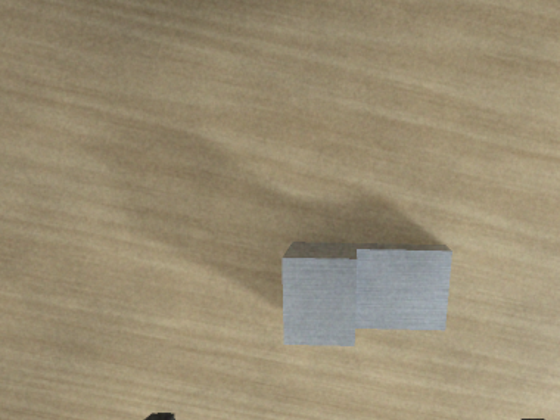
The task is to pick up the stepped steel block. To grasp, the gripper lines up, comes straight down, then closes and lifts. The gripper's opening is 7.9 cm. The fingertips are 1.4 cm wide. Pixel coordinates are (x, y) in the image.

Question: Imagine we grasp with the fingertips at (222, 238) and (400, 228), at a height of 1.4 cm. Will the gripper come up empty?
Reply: Yes
